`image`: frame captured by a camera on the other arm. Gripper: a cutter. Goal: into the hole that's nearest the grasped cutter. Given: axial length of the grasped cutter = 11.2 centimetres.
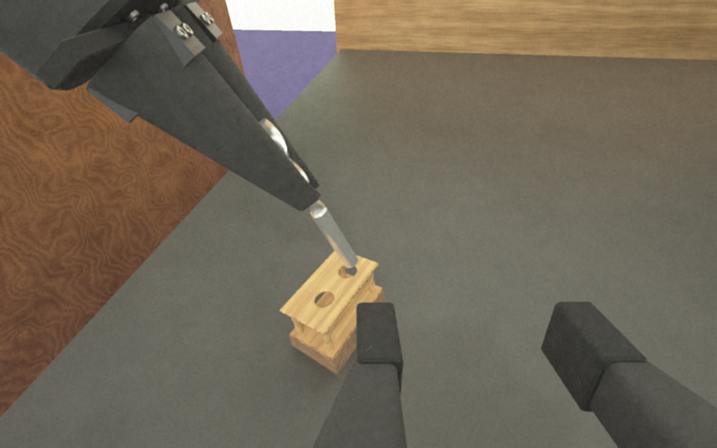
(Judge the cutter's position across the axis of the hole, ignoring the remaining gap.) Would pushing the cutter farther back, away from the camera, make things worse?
No
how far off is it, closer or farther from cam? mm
closer, 3.5 mm
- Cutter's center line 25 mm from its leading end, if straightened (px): (346, 236)
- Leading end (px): (351, 263)
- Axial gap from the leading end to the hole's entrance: 9.7 mm
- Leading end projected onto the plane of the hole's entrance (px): (353, 272)
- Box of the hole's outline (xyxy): [338, 263, 357, 277]
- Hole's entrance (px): (347, 270)
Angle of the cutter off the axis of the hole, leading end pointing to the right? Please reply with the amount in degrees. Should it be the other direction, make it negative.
16
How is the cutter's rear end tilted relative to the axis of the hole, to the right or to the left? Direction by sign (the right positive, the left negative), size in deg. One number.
-16
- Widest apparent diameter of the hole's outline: 19 px
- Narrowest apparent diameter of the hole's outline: 14 px
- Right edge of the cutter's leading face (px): (357, 260)
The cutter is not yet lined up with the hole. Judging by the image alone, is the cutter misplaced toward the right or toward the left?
Toward the right
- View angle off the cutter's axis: 50 deg
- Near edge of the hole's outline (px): (349, 277)
